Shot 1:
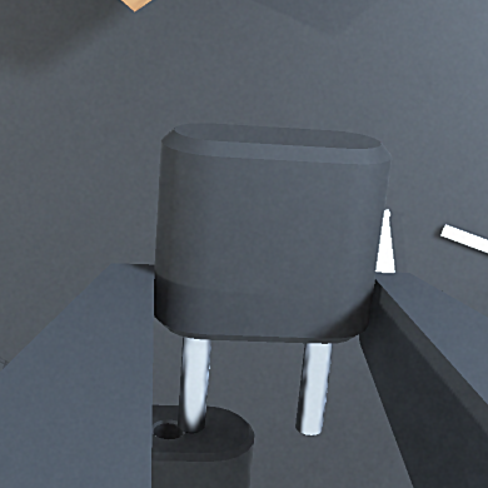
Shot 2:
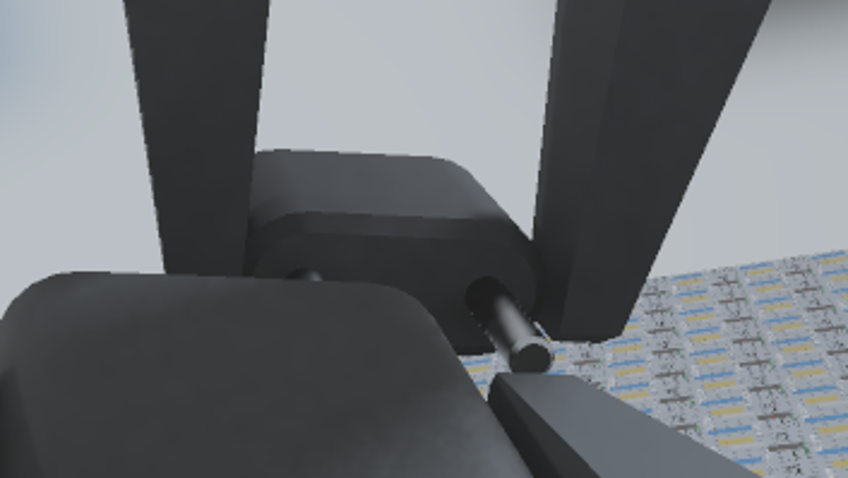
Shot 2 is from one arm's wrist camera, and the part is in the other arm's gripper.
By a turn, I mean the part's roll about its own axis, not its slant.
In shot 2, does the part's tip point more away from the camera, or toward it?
Toward
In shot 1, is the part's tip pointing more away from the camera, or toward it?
Away
